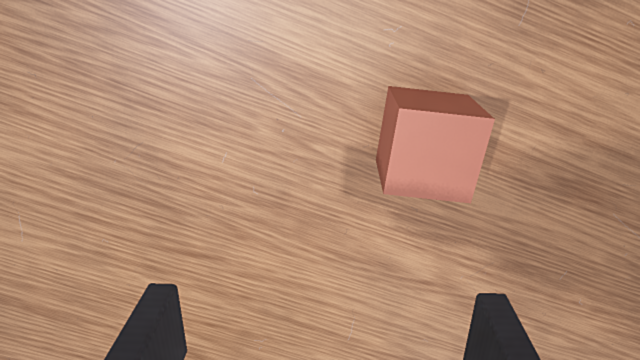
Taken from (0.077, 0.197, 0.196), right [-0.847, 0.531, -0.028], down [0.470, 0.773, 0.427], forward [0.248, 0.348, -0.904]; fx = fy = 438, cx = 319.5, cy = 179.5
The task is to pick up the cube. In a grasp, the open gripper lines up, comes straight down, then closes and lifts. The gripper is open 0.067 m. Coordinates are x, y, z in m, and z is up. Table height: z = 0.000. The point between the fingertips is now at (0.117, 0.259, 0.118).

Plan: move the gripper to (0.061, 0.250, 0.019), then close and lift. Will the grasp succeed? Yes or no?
No

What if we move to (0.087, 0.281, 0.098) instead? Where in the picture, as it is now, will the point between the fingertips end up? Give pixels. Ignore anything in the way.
(460, 281)
